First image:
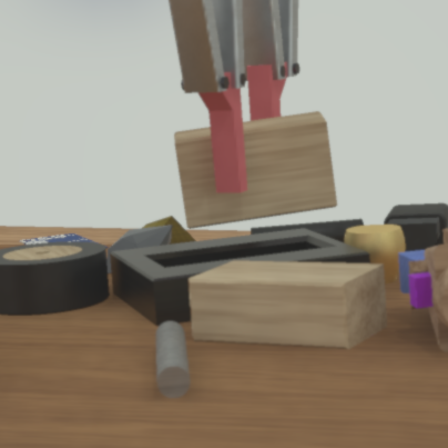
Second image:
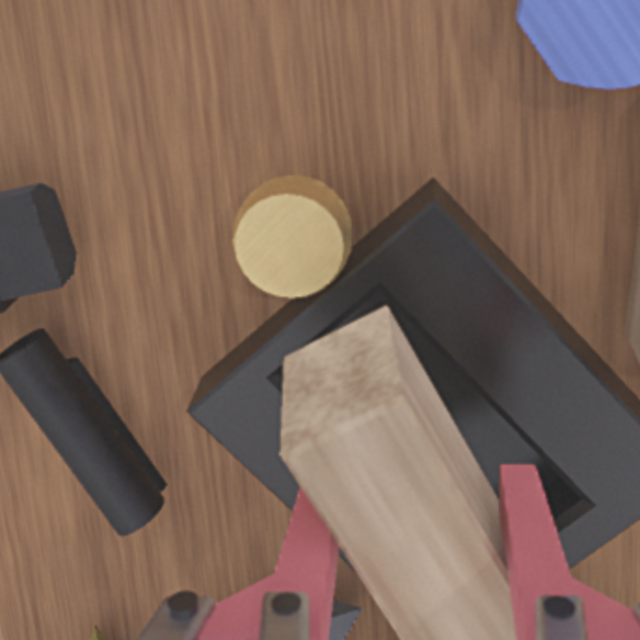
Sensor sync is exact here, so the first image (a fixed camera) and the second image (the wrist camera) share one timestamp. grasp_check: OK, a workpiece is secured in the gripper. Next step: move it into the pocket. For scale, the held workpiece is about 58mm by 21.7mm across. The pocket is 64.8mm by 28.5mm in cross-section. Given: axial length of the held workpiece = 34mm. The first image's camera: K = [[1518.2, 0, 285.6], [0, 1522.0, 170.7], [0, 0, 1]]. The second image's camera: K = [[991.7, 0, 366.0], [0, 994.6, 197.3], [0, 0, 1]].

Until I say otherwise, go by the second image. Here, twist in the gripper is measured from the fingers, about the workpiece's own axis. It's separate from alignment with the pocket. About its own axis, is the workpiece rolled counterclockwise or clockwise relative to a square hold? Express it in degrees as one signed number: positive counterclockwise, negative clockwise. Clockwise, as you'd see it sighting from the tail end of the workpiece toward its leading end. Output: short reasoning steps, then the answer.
Across its leading end, its midline runs from (360, 468) to (450, 424)
Square in the fingers, that would run from (354, 449) to (455, 443)
So it's rolled about 26° counterclockwise
Final answer: 26
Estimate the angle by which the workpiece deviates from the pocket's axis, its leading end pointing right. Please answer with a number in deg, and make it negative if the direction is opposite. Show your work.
Leading end at (405, 446)
30 mm back along its center line: (422, 545)
If it were straight, that would be at (403, 541)
The difference has a component of 19.1 px right
At about 5.98 px/mm, that's 19.1 / 5.98 = 3.2 mm
Its tail end leans asin(3.2 / 30) = 6° that way, so its leading end points left
Final answer: -6
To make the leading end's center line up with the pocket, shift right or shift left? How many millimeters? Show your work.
Leading end at (405, 446), pocket at (433, 442)
Gap along the axis ≈ 14.1 mm
Pushed straight in, it lands at (405, 410)
Its miss has a component of 26.9 px left
Scale that way ≈ 4.75 px/mm
Offset = 26.9 / 4.75 = 5.7 mm
Final answer: 5.7 mm right
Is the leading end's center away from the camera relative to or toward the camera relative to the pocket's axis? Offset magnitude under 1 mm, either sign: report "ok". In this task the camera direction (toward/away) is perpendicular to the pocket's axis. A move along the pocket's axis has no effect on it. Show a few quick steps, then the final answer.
The second image: leading end at (405, 446), pocket at (433, 442)
The first image: leading end at (260, 212), pocket at (239, 250)
Let g be the gap along the axis, d the offset away from the second image's camera, and s the offset to the right in the second image
s ≈ -5.7 mm
In the second image it looks 0.6 mm out along the axis: 0.51 g + 0.86 d + 0.02 s = 0.6
In the first image it looks 14.3 mm out along the axis: 0.99 g + 0.07 d - 0.15 s = 14.3
Solving: g = 14.1 mm, d = -7.5 mm
Final answer: toward
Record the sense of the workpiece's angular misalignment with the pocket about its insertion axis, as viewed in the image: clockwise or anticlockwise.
clockwise
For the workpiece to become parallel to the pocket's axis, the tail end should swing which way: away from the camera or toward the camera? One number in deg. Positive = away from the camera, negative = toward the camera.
-2
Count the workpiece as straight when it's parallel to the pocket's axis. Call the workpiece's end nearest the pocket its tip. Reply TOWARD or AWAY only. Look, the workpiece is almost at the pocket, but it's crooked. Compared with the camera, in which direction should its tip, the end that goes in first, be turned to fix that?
AWAY
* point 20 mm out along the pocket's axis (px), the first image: (236, 199)
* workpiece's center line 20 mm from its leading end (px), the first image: (254, 162)
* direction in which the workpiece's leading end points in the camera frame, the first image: [0.13, 0.97, 0.20]
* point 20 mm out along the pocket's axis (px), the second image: (434, 497)
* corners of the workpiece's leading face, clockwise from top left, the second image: (291, 356), (384, 309), (510, 529), (424, 570)
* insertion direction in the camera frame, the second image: [0.05, -0.29, 0.95]
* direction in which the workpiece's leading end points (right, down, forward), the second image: [-0.06, -0.32, 0.95]
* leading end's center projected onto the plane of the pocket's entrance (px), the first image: (263, 248)
